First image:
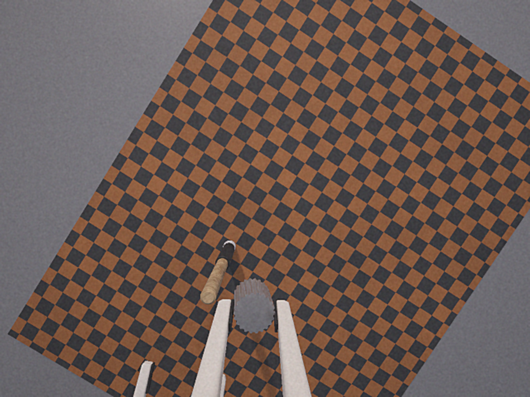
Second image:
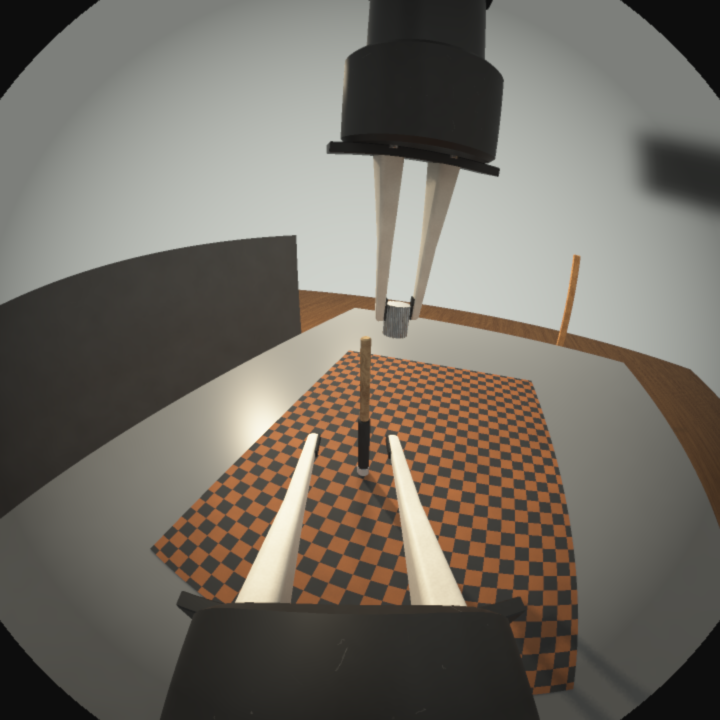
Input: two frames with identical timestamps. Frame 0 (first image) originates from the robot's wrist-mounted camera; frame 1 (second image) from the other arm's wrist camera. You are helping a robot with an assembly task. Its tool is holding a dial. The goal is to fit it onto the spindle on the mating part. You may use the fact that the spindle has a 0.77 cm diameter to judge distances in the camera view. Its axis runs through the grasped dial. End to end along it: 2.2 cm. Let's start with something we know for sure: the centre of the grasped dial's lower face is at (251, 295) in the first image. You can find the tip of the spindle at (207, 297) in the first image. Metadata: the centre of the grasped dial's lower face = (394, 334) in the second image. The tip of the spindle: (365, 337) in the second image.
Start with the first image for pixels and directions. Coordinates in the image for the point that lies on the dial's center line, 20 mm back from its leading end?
(254, 311)

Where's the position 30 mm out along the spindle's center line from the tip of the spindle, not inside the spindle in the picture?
(197, 322)

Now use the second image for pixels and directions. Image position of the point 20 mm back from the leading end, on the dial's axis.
(397, 307)

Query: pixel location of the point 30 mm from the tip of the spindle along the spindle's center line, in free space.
(366, 294)

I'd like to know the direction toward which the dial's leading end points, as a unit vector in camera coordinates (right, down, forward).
[-0.07, 0.91, 0.42]

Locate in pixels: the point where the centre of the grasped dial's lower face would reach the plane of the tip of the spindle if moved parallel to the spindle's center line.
(394, 335)

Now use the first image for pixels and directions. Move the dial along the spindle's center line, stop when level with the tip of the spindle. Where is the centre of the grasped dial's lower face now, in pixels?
(251, 295)

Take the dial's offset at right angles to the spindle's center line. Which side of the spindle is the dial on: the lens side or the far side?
the lens side

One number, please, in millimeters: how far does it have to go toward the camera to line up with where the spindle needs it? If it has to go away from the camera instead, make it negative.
-5.8 mm

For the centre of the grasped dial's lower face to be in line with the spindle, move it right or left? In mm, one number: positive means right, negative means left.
-20.5

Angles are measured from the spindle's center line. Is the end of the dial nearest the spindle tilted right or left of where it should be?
left

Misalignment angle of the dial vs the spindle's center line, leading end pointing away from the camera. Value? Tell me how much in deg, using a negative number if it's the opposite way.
1

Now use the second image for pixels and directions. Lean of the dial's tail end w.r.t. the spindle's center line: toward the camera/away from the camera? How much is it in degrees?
Away, 1°
